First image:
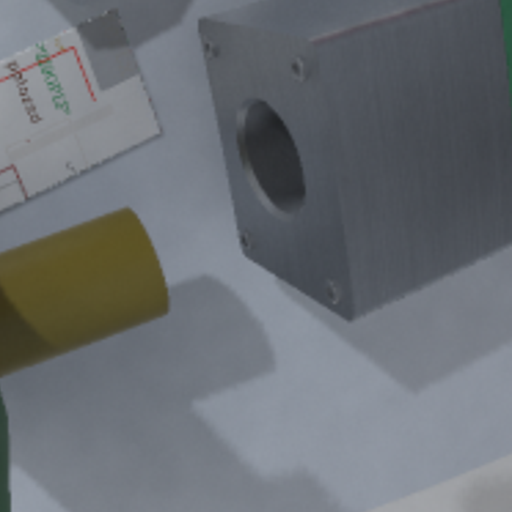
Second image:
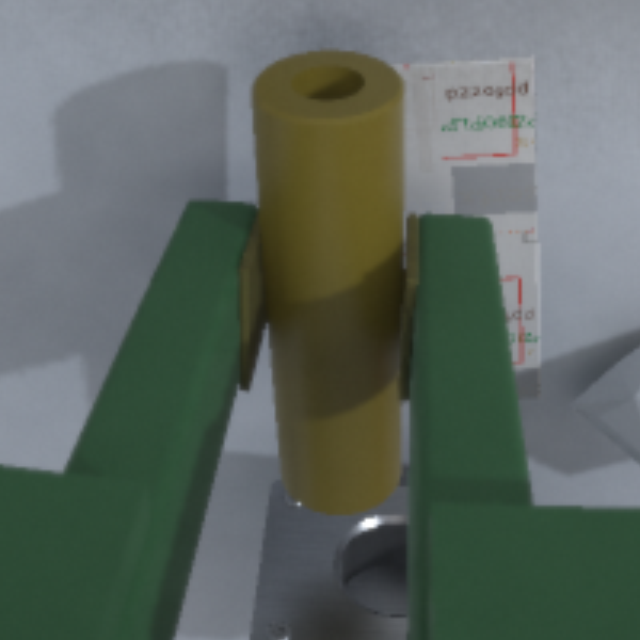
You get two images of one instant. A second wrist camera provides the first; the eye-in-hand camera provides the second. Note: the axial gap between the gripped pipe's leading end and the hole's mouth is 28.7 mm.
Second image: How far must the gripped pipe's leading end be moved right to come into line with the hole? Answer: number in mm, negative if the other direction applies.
11.4

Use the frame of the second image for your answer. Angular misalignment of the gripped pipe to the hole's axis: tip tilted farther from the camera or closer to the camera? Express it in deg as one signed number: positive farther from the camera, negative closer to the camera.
-4

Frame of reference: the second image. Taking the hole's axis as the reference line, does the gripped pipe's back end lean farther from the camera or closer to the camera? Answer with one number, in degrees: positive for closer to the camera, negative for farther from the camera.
-4

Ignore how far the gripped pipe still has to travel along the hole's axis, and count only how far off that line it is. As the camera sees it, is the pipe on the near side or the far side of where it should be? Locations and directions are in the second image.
the far side

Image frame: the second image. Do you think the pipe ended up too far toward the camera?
No

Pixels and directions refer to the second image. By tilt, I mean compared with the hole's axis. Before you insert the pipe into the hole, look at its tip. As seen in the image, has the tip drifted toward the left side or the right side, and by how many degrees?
The right side, 2 degrees
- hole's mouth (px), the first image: [269, 160]
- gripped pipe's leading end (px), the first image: [145, 261]
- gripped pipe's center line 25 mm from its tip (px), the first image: [20, 307]
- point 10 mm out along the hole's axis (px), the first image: [224, 176]
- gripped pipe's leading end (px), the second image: [340, 470]
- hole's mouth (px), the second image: [396, 564]
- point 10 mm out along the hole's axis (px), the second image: [398, 536]
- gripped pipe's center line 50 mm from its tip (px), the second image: [332, 251]
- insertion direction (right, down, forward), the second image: [-0.06, 0.84, 0.54]
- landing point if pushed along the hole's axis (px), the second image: [339, 556]
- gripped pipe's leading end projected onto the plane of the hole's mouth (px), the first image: [275, 212]

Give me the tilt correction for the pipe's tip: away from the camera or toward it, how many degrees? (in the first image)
Away from the camera, 5°

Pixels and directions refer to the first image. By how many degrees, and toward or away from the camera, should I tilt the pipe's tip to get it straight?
5 degrees, away from the camera.
